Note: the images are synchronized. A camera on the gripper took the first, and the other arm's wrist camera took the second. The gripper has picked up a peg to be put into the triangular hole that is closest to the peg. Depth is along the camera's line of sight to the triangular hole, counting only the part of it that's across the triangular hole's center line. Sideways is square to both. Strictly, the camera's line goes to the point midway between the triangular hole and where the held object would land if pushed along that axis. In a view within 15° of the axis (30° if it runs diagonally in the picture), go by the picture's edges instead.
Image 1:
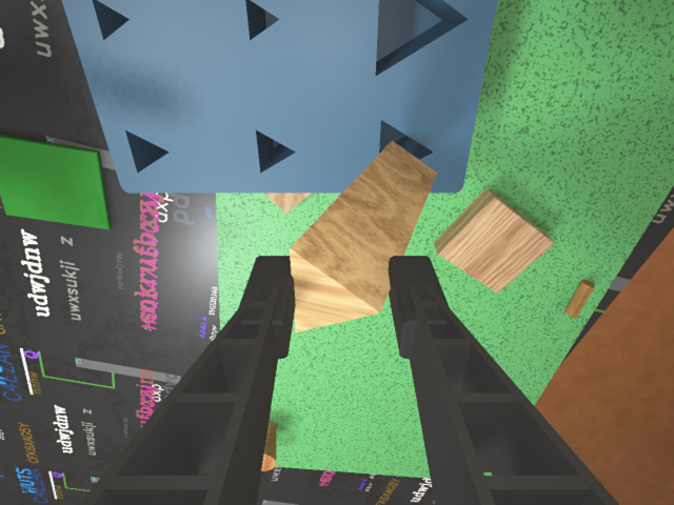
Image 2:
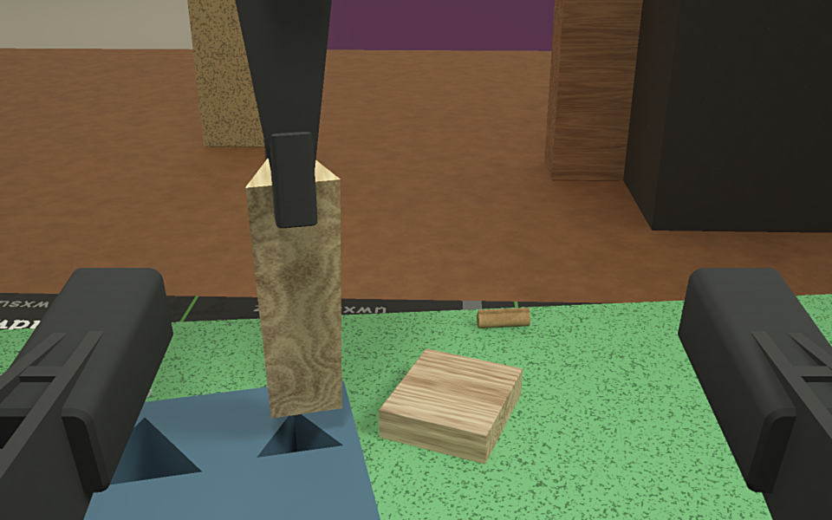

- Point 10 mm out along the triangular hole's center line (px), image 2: [296, 413]
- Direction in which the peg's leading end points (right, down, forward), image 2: [-0.06, 0.72, 0.69]
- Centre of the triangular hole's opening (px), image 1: [397, 152]

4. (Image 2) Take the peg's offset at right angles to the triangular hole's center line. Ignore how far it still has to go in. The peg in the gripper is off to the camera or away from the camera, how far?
Away from the camera, 2.0 mm.

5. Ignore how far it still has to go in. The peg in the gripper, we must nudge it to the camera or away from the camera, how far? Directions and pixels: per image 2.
To the camera, 2.0 mm.
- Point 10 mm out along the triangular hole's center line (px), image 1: [400, 158]
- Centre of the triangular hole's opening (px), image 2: [298, 436]

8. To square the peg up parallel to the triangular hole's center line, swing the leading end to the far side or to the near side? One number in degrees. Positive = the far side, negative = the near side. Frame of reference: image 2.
-20

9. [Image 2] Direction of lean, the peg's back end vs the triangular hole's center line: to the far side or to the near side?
Near side
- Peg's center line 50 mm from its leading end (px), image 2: [298, 299]
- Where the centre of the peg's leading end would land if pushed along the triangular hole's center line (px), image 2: [306, 432]
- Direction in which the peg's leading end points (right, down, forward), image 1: [0.34, -0.48, 0.81]
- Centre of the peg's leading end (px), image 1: [405, 169]

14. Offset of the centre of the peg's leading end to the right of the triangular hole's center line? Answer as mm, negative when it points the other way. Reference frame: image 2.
+3.2
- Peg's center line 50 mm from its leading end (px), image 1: [377, 212]
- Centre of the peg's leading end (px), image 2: [304, 396]
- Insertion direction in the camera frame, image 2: [0.00, 0.91, 0.42]
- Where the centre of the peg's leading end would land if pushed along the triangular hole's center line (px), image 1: [400, 158]

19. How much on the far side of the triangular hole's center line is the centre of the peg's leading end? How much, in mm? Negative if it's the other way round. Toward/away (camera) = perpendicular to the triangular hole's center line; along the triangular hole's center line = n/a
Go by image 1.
+3.8

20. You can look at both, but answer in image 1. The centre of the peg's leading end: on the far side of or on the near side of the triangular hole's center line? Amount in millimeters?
Far side, 3.8 mm
